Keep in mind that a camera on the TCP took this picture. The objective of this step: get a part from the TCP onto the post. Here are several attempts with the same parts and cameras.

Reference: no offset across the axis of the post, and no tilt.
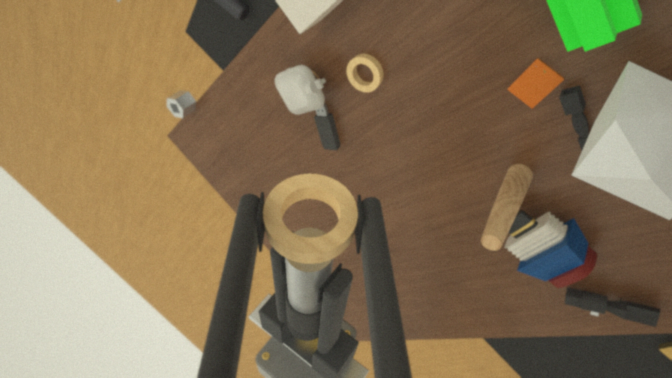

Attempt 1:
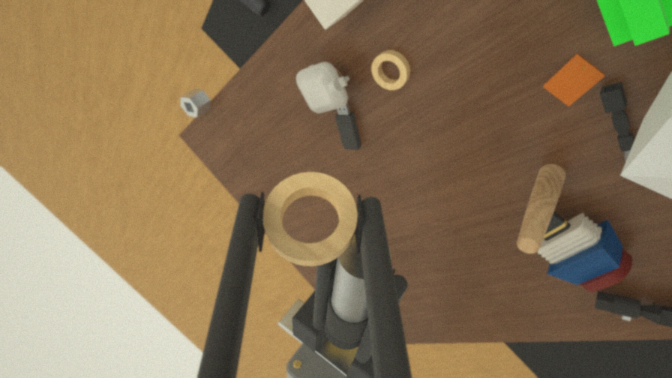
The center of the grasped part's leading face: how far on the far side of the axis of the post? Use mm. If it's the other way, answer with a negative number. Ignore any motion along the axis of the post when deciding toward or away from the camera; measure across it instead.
5.4
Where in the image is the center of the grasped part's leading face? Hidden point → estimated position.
[310, 221]
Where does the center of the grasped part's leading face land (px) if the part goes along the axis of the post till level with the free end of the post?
[310, 234]
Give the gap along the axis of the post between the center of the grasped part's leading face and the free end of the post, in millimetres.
9.4 mm

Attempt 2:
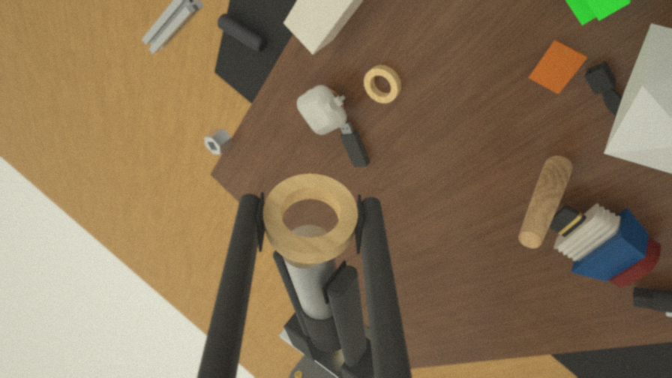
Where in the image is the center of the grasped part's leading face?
[310, 222]
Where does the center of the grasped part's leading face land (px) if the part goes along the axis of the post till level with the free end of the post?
[316, 245]
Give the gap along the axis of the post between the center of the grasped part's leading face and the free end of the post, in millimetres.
15.6 mm

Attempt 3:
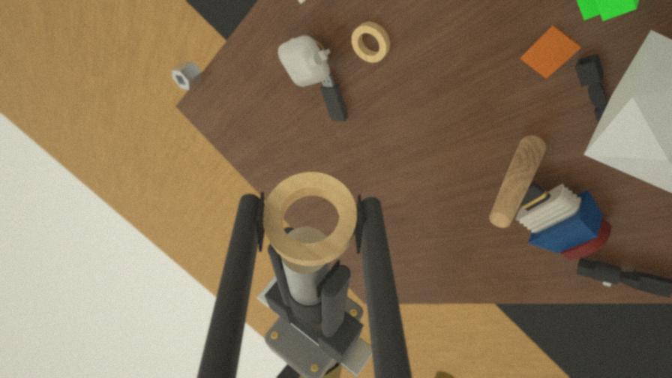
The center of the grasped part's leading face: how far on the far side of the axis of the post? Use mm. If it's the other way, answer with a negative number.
3.1
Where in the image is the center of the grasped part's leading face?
[311, 221]
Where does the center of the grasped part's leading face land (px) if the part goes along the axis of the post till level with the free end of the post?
[312, 241]
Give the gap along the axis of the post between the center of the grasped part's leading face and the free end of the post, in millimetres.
18.9 mm

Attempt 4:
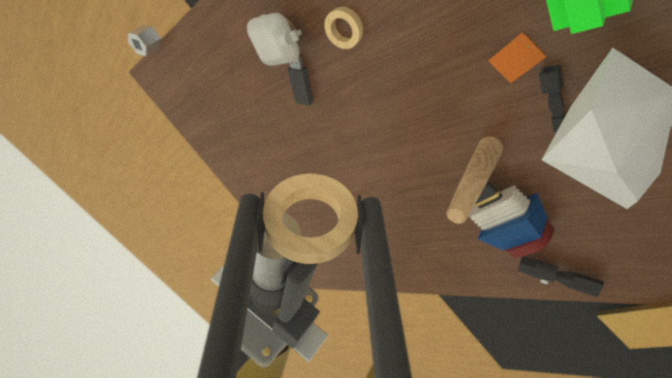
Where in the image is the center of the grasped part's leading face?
[310, 222]
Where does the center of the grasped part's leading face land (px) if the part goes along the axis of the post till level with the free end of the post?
[306, 237]
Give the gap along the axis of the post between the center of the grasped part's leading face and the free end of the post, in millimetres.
15.4 mm

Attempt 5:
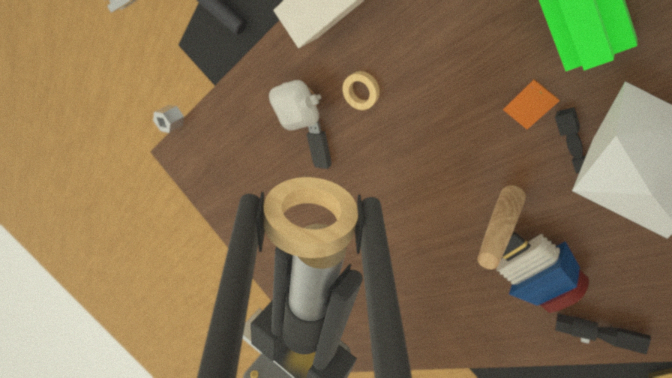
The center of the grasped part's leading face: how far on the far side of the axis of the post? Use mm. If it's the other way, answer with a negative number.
1.4
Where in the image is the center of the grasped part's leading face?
[309, 222]
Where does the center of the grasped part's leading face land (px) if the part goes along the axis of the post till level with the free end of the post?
[307, 240]
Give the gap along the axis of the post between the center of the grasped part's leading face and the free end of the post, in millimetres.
11.6 mm

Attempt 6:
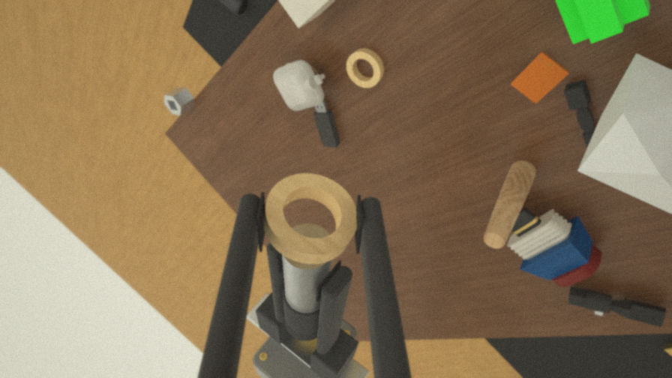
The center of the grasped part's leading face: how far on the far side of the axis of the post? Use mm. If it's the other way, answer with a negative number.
2.2
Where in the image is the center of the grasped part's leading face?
[308, 222]
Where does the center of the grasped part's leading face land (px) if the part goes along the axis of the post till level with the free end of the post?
[307, 240]
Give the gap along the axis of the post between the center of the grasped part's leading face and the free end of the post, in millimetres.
13.9 mm

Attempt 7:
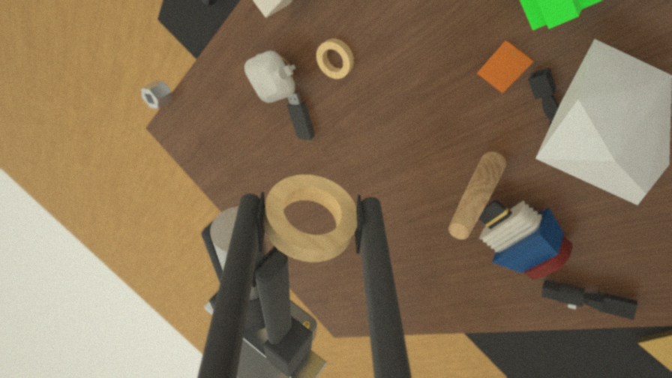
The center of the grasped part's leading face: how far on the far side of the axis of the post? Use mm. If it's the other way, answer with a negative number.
-6.3
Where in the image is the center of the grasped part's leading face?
[308, 222]
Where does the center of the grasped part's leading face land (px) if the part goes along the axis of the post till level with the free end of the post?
[308, 234]
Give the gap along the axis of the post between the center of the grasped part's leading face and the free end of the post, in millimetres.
8.8 mm
